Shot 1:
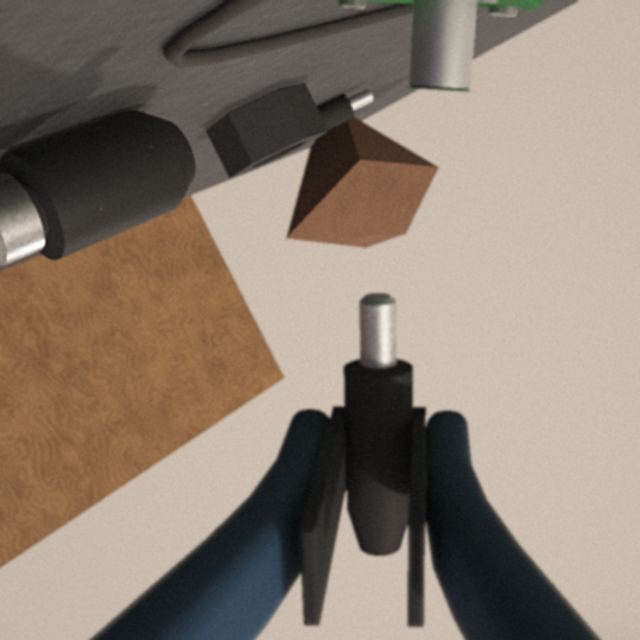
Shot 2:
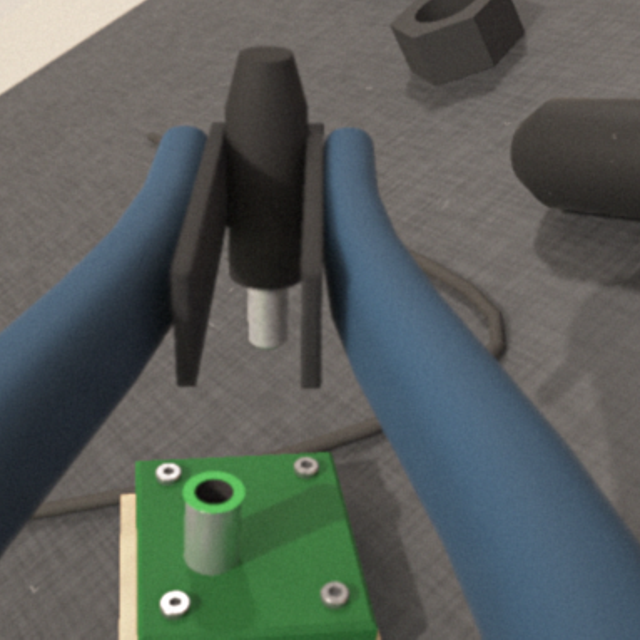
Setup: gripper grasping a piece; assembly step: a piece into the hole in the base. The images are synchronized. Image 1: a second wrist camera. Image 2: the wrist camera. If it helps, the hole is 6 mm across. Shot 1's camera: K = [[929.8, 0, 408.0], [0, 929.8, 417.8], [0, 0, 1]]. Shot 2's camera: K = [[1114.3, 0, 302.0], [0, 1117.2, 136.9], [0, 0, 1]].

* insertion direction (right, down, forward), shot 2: [-0.06, 0.93, 0.37]
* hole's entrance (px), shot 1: (439, 89)
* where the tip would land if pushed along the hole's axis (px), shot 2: (259, 510)
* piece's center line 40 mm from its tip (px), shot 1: (379, 537)
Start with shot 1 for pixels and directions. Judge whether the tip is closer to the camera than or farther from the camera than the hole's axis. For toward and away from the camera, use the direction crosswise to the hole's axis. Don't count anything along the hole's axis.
closer
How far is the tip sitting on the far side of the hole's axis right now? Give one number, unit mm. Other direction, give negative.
-3
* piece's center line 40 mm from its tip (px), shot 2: (266, 65)
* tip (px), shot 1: (377, 295)
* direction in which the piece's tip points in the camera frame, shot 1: [0.00, -0.93, -0.36]
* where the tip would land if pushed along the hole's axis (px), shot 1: (387, 86)
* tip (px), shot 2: (268, 342)
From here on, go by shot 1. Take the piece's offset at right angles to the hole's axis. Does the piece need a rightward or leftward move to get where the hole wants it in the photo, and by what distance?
Rightward, 7 mm
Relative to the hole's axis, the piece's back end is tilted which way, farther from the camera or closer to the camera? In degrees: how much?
farther, 0.6°
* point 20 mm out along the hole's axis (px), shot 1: (430, 233)
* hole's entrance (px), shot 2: (213, 491)
